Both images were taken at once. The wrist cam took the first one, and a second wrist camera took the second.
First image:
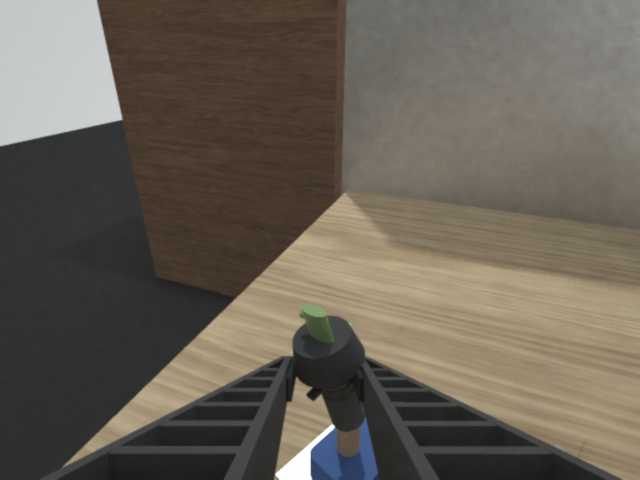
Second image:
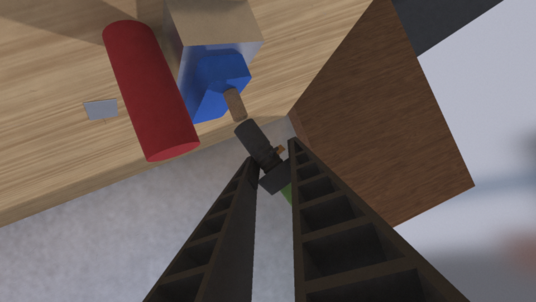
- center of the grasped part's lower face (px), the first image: [348, 416]
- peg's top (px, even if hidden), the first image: [349, 415]
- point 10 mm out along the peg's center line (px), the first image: [350, 401]
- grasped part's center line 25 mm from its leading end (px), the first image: [336, 380]
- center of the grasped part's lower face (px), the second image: [243, 125]
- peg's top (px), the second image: [241, 120]
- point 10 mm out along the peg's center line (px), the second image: [246, 132]
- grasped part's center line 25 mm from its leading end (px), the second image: [263, 153]
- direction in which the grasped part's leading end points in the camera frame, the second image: [-0.59, -0.80, 0.12]
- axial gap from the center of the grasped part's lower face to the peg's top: 5.0 mm
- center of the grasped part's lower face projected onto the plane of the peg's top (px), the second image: [240, 119]
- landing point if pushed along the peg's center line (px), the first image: [348, 423]

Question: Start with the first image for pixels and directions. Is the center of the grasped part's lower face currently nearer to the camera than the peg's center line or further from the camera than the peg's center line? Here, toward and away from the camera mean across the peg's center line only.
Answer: nearer

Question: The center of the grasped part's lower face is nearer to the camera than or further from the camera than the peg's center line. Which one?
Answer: nearer

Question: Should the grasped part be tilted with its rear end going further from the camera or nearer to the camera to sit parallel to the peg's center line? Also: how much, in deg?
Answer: further, 2°

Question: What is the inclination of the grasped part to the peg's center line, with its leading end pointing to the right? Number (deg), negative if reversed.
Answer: +14

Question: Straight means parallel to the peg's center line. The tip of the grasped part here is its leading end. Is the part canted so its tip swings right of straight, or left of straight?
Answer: Right
